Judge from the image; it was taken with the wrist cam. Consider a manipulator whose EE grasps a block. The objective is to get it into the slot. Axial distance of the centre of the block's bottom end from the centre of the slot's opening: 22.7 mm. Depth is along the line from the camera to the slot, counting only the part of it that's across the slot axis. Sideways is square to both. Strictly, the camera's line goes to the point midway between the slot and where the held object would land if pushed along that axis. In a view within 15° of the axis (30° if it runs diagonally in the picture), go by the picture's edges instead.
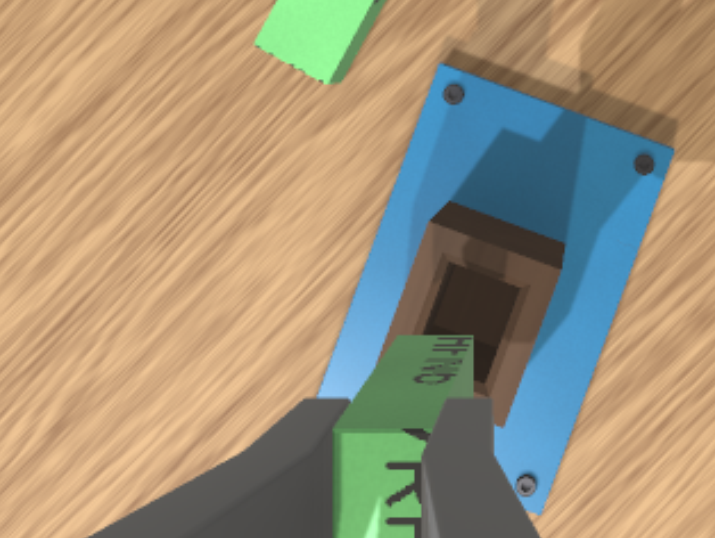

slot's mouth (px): (466, 324)
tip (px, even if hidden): (436, 386)
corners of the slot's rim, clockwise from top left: (447, 262), (520, 289), (484, 386), (412, 360)
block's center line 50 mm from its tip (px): (382, 499)
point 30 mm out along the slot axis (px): (446, 366)
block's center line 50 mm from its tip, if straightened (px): (383, 495)
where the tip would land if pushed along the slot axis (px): (452, 353)
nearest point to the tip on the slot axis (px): (451, 354)
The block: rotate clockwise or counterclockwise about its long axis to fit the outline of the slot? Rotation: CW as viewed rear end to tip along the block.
clockwise
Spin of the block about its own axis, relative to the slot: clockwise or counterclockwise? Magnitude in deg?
counterclockwise, 20.2 degrees
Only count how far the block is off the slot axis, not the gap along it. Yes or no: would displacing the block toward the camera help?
Yes
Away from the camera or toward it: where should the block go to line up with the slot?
Toward it
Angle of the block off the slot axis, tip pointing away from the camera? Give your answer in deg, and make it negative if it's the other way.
-0.5
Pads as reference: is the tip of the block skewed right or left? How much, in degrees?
right, 0.2 degrees
